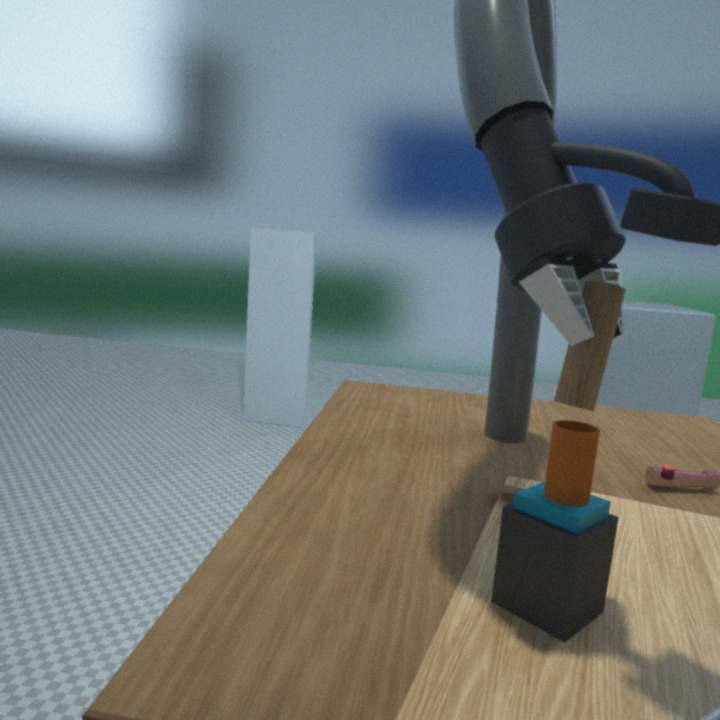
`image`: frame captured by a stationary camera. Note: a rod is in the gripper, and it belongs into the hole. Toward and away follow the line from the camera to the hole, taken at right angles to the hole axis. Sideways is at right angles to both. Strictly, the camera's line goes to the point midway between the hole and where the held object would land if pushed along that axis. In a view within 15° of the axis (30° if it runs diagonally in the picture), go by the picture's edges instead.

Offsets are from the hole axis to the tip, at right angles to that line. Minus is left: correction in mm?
3.3 mm
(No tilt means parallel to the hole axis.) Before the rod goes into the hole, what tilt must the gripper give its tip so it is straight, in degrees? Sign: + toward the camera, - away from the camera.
-13°
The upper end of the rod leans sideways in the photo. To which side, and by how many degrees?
Right, 6°
